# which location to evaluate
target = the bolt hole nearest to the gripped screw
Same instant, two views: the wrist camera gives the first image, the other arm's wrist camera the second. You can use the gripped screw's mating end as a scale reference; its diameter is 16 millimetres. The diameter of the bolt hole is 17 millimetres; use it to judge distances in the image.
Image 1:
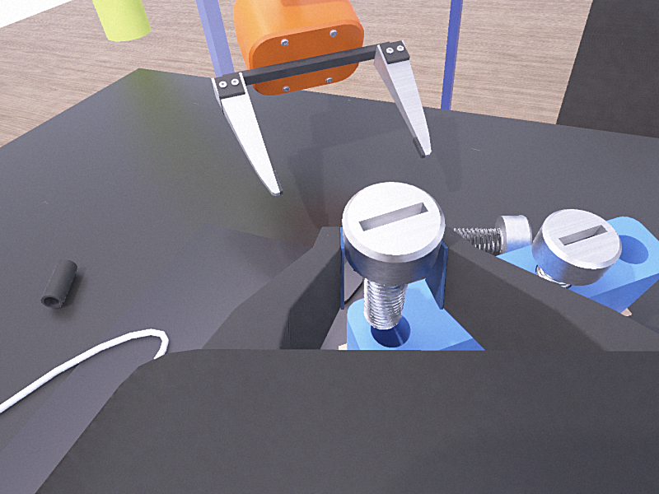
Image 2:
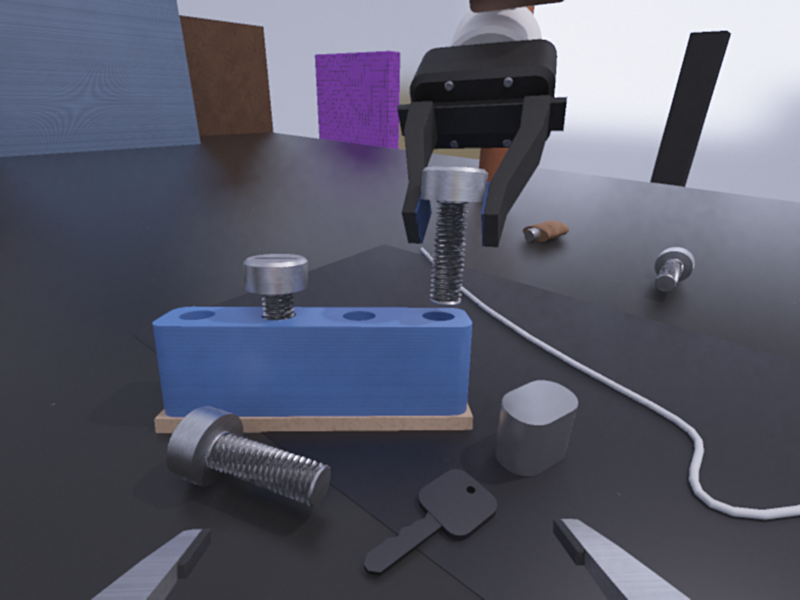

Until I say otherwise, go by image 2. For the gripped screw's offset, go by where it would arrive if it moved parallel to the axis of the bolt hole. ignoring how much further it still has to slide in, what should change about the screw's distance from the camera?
make it farther
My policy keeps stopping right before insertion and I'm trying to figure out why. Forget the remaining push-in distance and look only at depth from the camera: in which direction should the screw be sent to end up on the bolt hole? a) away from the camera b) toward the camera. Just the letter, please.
a
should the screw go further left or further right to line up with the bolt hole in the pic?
further left
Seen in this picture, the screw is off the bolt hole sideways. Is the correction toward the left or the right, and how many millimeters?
Toward the left, 3.1 mm
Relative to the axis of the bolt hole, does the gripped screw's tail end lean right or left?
Right
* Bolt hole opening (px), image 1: [390, 329]
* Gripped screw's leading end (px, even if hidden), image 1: [382, 312]
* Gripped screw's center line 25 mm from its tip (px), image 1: [386, 282]
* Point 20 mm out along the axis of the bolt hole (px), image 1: [394, 306]
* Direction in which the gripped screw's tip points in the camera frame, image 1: [0.05, 0.57, 0.82]
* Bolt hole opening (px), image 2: [438, 316]
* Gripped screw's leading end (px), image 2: [445, 301]
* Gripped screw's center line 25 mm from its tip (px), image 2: [448, 252]
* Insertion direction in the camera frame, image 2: [-0.02, 0.97, 0.26]
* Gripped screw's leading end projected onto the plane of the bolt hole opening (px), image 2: [444, 318]
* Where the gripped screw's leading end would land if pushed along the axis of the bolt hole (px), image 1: [381, 322]
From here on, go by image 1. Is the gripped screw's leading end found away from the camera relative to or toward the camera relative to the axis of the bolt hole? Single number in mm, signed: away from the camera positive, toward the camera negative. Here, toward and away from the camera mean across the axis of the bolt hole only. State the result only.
2.1
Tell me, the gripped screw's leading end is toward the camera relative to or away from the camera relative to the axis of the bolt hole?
Away
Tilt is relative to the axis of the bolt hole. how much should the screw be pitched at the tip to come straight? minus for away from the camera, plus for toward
+1.6°
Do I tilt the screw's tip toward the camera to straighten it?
Yes.
